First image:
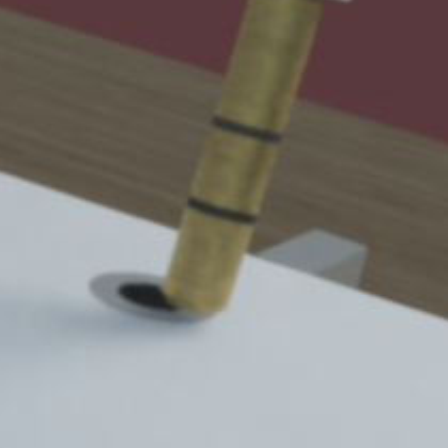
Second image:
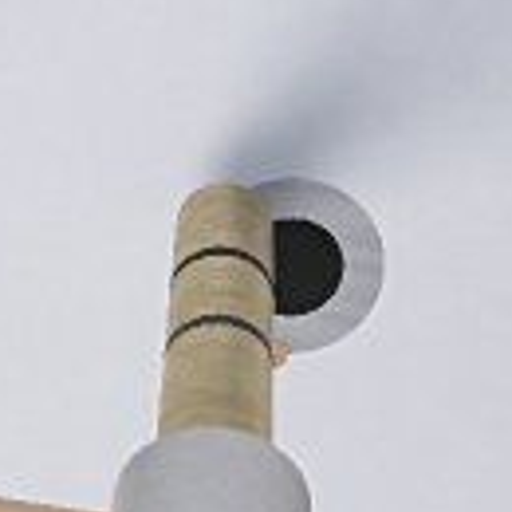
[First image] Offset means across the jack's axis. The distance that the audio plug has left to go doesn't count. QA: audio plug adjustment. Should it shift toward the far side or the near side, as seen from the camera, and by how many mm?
Far side, 5 mm

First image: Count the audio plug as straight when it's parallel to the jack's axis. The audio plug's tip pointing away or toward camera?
toward

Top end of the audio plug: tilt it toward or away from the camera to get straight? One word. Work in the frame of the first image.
toward

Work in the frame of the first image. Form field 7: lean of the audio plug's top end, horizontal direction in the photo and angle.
Right, 4°

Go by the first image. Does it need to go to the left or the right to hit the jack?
left

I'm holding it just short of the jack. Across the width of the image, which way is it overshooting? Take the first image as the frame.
To the right.
